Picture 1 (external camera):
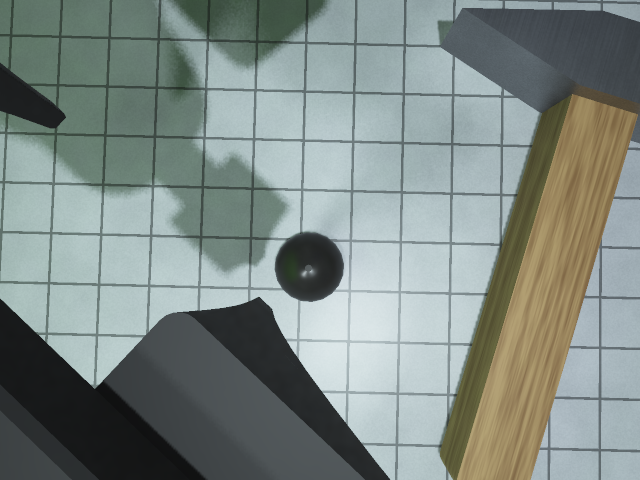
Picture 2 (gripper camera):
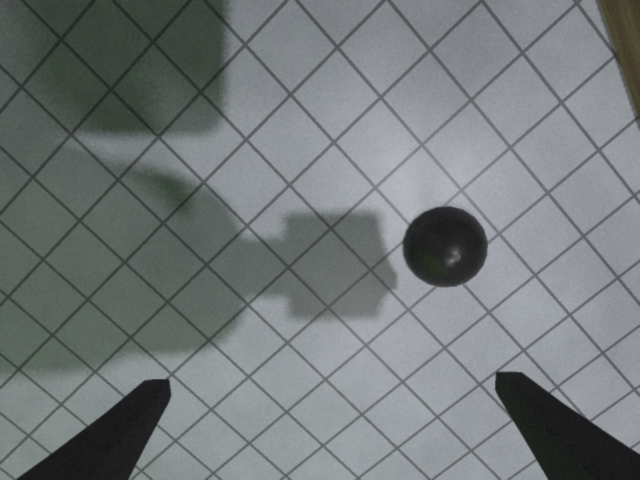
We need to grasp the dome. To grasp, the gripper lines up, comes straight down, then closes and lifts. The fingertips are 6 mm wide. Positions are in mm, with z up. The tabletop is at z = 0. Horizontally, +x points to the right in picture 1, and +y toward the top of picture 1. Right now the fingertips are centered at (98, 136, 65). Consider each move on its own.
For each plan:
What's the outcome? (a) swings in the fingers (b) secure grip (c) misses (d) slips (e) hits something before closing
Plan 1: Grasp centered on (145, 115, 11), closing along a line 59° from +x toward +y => d
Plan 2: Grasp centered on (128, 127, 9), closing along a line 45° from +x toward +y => c
